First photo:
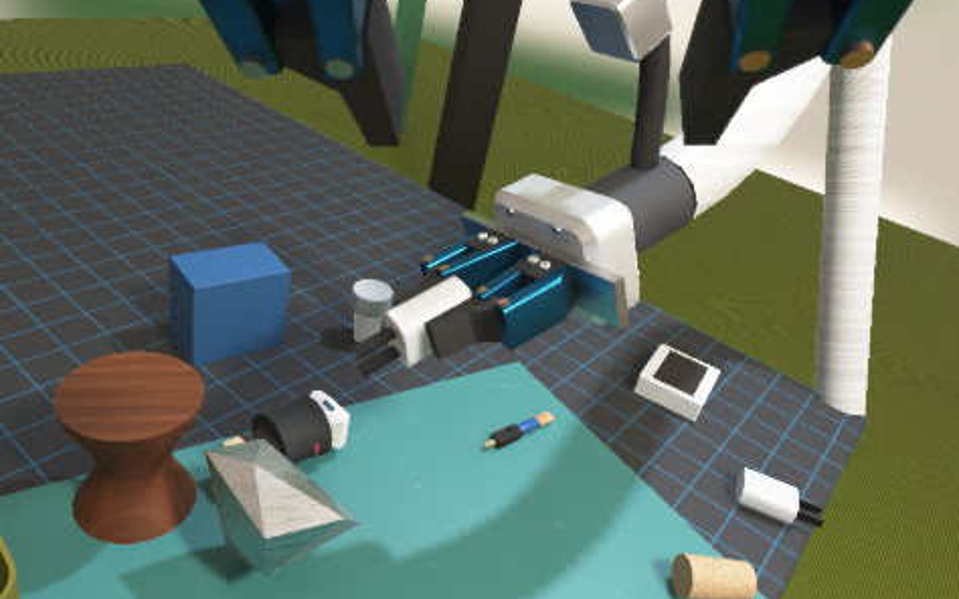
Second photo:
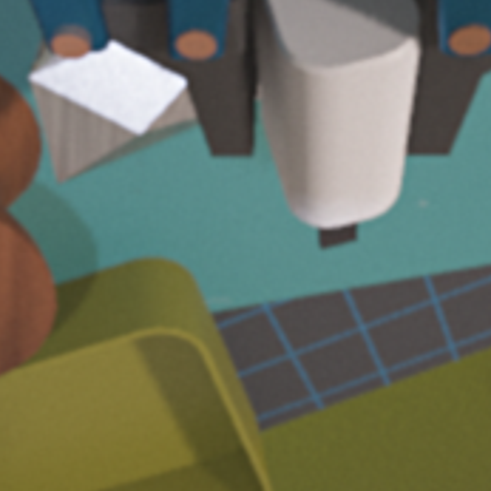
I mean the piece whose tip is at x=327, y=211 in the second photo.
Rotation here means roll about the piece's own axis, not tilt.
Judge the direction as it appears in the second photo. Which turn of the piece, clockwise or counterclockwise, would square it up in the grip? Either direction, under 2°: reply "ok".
clockwise
